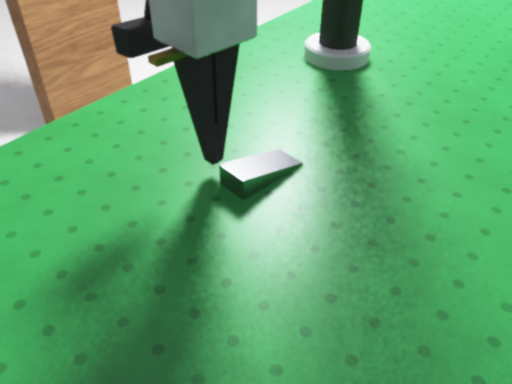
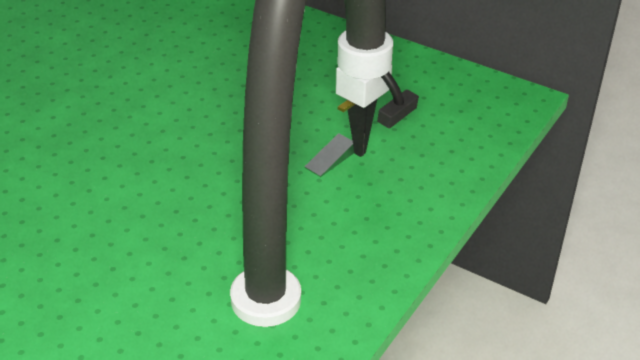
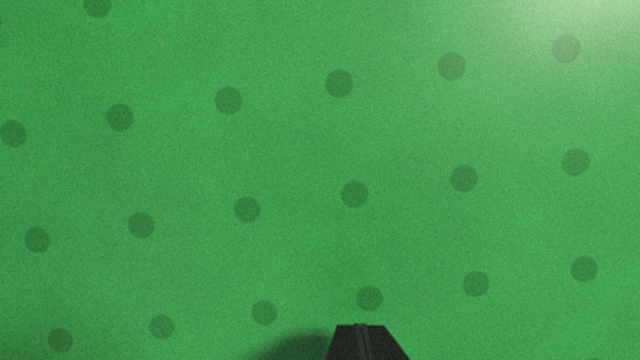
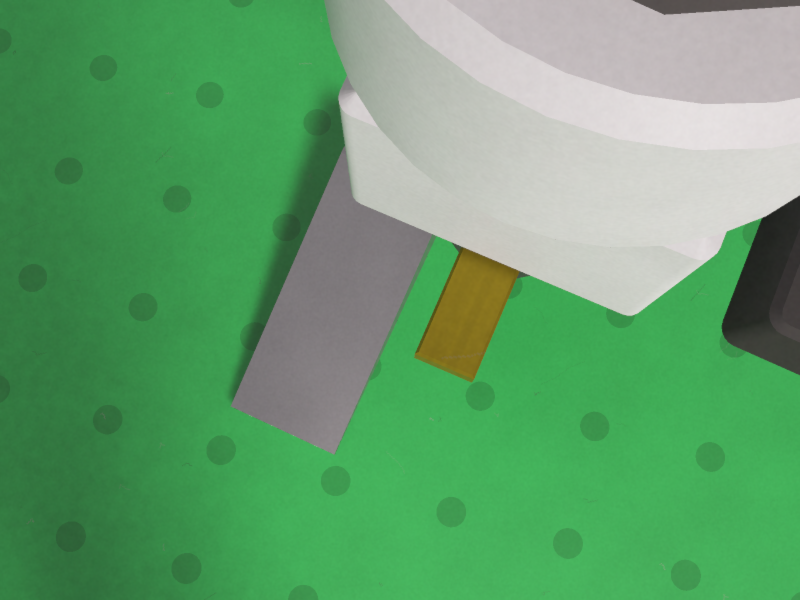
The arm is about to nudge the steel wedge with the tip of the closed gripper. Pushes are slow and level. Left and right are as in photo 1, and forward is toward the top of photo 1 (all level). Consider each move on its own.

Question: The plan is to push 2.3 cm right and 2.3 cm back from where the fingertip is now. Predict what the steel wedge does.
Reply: It slides, and turns counterclockwise by about 25° (seen from above).

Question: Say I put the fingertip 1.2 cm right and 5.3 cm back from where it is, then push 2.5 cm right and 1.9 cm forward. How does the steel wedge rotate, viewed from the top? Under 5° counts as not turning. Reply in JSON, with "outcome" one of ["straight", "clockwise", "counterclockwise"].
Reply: {"outcome": "counterclockwise"}

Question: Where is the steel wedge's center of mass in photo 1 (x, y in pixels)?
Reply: (255, 172)
